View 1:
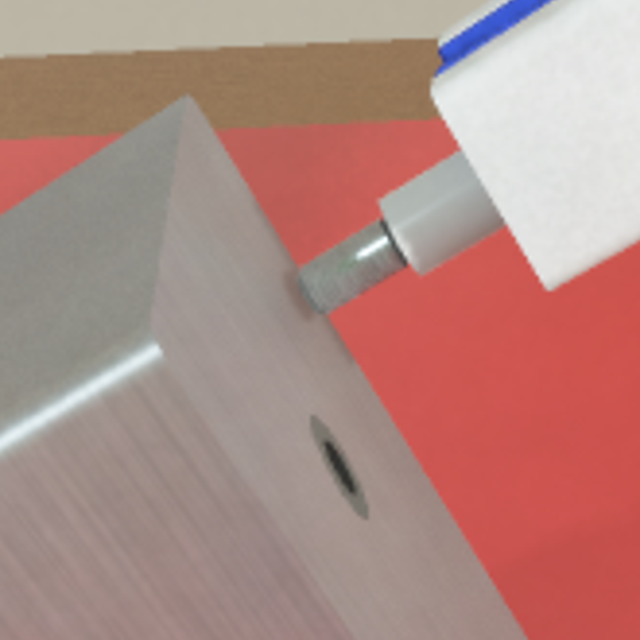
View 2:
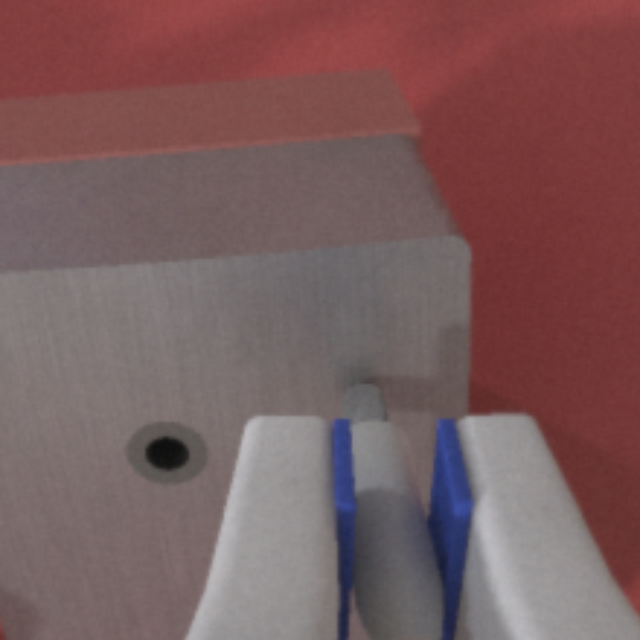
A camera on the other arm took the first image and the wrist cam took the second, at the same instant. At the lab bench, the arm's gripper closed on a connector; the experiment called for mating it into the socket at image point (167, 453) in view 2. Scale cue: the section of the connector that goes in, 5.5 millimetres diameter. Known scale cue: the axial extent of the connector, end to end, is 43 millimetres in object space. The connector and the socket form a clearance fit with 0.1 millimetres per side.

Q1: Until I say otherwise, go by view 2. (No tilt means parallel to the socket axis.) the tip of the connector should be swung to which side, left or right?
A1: left

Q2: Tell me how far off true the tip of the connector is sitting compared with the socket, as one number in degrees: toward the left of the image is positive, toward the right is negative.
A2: -1.7°

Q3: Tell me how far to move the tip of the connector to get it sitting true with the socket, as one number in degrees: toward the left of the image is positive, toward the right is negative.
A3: 1.7°

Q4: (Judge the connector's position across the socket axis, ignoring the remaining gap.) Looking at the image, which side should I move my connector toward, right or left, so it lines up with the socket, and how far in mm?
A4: Left, 26 mm

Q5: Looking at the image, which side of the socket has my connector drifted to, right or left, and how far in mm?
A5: Right, 26 mm

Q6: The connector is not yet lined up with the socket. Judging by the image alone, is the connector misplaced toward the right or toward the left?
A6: Toward the right

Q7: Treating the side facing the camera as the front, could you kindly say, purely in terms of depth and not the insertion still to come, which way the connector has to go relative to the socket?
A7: Toward the back

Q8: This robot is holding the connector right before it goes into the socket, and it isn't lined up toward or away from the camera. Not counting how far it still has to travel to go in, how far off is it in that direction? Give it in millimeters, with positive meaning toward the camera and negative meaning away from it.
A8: +8 mm

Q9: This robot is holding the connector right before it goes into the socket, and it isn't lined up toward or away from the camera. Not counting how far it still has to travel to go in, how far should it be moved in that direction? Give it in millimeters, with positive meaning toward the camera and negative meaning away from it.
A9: -8 mm
